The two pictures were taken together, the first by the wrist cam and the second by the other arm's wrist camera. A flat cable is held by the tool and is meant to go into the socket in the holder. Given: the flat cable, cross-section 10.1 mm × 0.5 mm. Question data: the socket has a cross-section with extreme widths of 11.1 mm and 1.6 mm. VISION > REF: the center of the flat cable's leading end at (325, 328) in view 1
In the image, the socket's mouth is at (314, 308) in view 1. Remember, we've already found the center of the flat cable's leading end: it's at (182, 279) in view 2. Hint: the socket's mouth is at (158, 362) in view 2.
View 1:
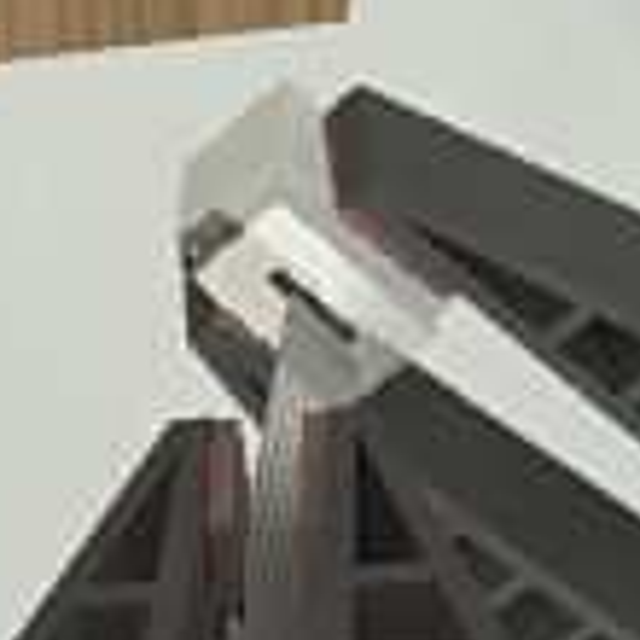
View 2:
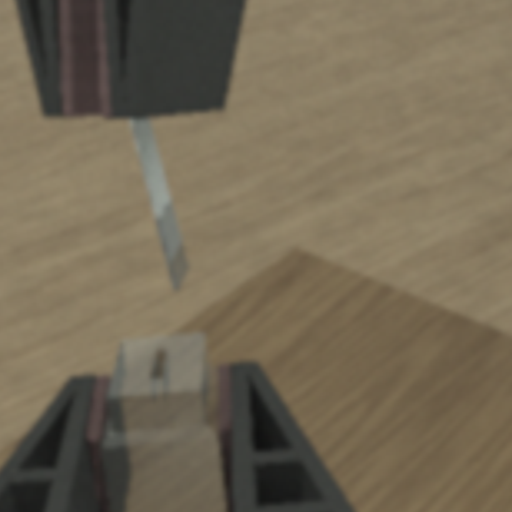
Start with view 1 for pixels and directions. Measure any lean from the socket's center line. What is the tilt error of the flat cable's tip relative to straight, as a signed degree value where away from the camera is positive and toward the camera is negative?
-6°
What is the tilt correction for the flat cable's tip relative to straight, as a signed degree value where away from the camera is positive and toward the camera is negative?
+6°
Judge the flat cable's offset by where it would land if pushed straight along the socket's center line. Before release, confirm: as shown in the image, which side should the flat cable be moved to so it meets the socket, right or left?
Left
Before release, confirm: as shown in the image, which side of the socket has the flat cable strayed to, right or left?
Right
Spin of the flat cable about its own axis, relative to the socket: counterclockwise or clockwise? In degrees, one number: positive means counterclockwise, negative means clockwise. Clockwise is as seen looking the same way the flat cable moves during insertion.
-7
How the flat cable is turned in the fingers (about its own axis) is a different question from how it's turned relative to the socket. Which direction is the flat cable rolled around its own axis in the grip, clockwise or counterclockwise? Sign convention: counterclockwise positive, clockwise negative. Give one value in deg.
32
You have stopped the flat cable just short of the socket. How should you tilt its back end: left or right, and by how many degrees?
Right, 6°
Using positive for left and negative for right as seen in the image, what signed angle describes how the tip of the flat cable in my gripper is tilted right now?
-6°
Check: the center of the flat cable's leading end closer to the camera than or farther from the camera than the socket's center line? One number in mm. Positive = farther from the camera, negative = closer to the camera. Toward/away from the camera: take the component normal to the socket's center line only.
-4.9
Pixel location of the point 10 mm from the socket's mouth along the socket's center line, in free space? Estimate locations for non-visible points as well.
(313, 366)
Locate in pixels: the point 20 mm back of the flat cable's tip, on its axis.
(300, 477)
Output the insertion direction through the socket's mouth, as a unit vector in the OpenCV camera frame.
[-0.04, -0.46, 0.89]
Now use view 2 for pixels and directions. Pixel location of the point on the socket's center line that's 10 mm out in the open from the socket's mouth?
(150, 293)
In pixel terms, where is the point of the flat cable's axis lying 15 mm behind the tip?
(154, 174)
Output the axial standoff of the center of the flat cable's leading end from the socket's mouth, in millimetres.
10.8
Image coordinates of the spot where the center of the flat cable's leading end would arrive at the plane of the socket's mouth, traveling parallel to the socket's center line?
(190, 353)
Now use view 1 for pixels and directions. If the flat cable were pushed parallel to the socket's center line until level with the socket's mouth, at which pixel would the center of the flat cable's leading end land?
(325, 266)
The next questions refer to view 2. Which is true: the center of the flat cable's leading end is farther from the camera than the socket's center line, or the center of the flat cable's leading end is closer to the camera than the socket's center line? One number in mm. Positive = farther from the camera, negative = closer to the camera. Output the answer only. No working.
2.3
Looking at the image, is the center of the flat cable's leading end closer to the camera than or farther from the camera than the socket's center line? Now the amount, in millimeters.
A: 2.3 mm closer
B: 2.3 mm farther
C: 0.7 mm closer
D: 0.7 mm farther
B
